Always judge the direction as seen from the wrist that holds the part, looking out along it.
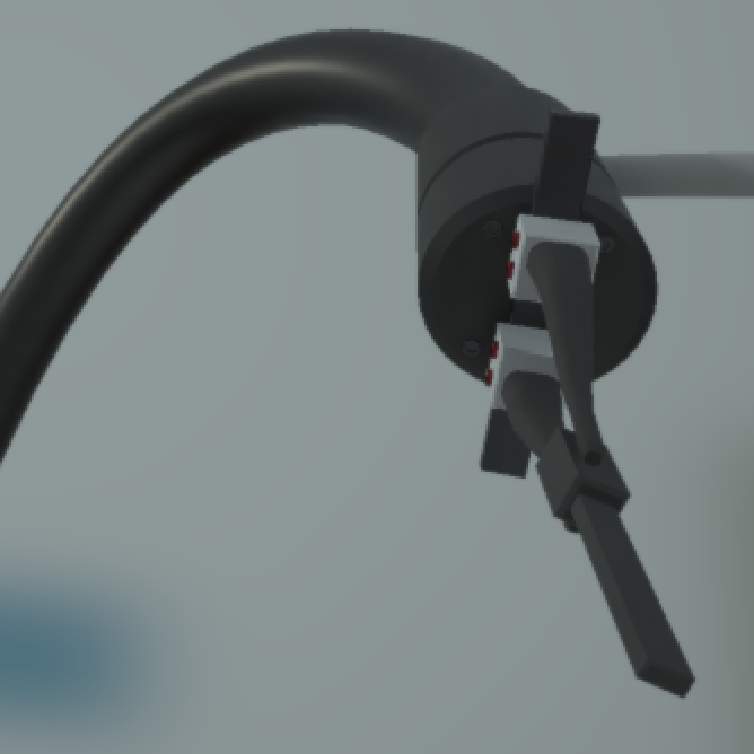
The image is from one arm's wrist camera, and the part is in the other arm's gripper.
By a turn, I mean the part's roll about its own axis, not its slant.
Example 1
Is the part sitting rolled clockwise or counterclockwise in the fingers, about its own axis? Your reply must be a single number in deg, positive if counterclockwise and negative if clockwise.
15.6
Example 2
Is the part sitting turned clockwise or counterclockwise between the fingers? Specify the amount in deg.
15.6° counterclockwise
